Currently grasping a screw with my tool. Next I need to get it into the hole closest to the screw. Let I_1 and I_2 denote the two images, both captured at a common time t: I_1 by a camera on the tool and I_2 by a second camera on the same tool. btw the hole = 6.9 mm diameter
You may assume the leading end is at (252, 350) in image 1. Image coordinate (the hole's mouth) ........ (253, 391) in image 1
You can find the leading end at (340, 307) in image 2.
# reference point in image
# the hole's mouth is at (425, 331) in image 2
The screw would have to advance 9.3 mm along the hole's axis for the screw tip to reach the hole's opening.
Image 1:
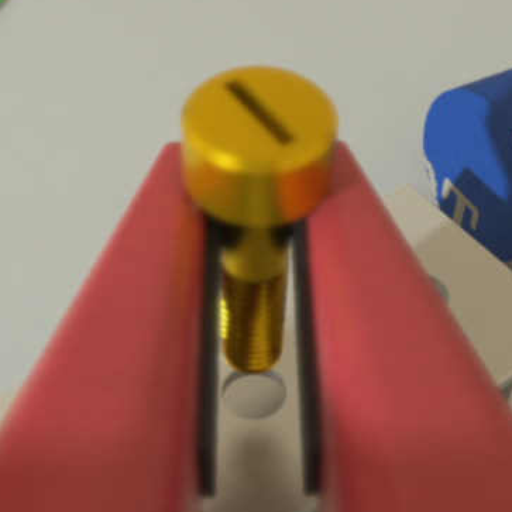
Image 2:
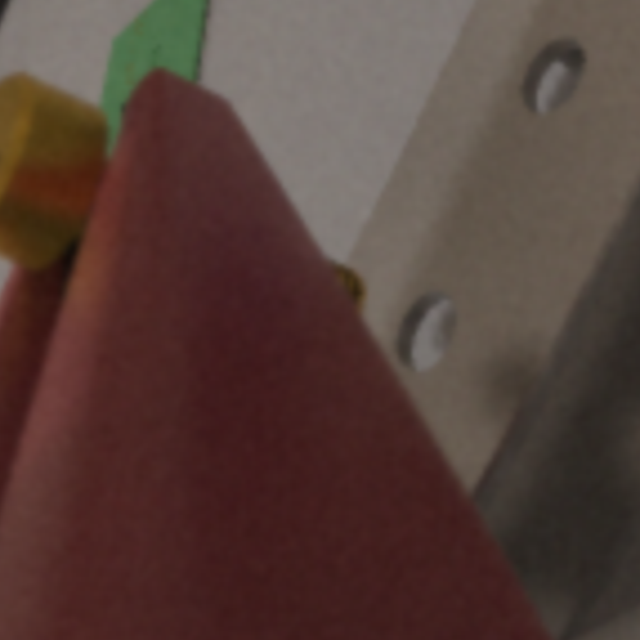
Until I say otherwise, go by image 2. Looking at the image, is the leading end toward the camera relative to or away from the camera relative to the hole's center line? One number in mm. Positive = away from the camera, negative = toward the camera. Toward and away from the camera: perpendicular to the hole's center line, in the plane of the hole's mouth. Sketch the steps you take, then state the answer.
Image 2: leading end at (340, 307), hole at (425, 331)
Image 1: leading end at (252, 350), hole at (253, 391)
Let g be the gap along the axis, d the offset away from image 2's camera, and s the offset downward in image 2
s ≈ 1.0 mm
In image 2 it looks 6.5 mm out along the axis: 0.78 g + 0.62 d = 6.5
In image 1 it looks -0.1 mm across the axis (right is positive): -0.63 d - 0.78 s = -0.1
Solving: g = 9.2 mm, d = -1.1 mm
Answer: -1.1
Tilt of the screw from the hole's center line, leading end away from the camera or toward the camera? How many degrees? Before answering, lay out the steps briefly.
If it were straight, the screw would be seen about 56° from end-on
It's seen about 52° from end-on
Its back end leans 56 - 52 = 4° toward the camera, so its leading end points away from the camera
Answer: away, 4 deg
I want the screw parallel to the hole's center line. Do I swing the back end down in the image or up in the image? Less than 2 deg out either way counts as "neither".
neither
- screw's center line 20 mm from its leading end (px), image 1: (256, 210)
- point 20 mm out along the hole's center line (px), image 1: (251, 263)
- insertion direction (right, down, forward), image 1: [0.00, 0.69, 0.72]
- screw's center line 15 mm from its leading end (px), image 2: (179, 237)
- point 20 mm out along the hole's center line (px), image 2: (224, 238)
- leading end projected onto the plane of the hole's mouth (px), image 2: (428, 346)
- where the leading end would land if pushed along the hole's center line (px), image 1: (253, 404)
